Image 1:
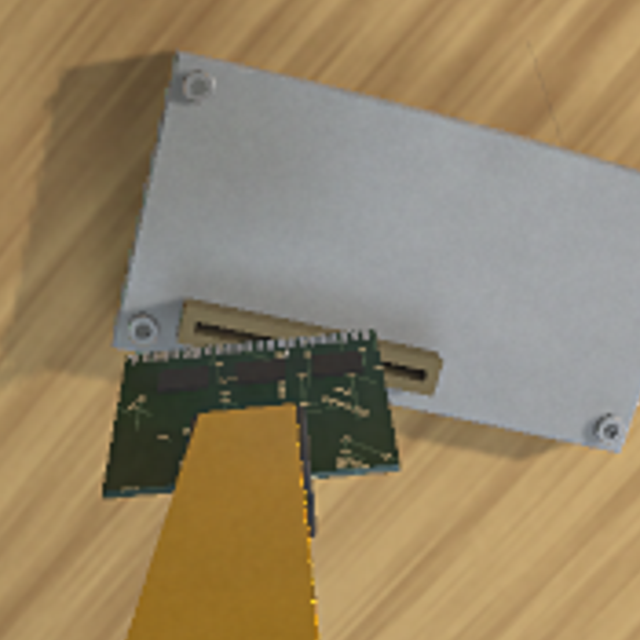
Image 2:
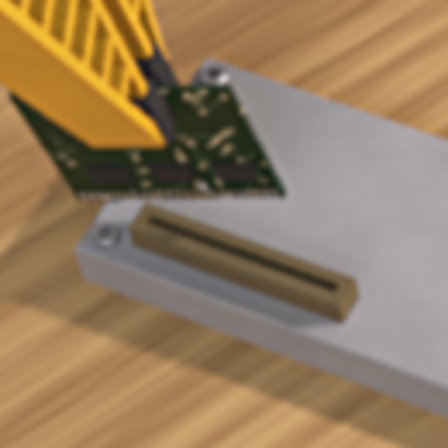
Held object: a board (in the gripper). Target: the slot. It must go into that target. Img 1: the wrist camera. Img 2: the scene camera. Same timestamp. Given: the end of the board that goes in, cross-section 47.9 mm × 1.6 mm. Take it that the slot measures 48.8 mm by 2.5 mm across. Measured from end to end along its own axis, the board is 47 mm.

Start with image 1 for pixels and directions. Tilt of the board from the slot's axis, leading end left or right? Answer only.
right
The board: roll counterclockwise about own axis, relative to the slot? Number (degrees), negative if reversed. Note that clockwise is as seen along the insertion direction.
21
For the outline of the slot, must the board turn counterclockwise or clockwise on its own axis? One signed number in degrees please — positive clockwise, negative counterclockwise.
21
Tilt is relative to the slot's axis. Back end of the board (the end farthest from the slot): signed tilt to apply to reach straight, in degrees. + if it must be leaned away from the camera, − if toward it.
-8°
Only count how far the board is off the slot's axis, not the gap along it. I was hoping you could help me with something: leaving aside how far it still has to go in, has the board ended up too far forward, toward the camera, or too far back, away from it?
forward
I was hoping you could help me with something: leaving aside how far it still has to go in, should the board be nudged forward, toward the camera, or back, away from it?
back
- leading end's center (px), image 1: (250, 345)
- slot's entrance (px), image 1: (312, 352)
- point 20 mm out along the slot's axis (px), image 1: (326, 384)
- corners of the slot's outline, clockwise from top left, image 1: (196, 321), (428, 371), (424, 382), (193, 333)
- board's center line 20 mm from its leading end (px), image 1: (250, 397)
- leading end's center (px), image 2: (182, 196)
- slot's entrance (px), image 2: (240, 253)
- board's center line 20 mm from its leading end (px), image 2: (156, 153)
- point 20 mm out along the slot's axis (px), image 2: (227, 198)
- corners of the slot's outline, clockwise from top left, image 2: (149, 214), (340, 284), (334, 292), (144, 222)
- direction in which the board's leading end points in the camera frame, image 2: [0.20, 0.40, 0.90]
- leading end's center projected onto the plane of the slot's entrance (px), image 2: (189, 226)
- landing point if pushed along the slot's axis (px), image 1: (246, 329)
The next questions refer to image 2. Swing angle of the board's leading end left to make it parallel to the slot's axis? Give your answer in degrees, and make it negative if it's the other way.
9
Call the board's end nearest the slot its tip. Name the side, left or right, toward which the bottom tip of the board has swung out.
right
